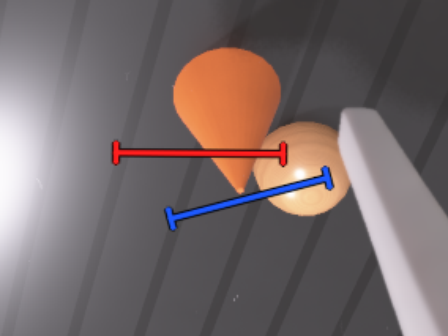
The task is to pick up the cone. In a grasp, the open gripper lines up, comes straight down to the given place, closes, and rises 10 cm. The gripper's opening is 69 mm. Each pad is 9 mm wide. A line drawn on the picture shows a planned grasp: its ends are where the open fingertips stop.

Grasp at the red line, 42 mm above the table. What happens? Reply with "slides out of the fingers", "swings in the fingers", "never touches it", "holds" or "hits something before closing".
holds
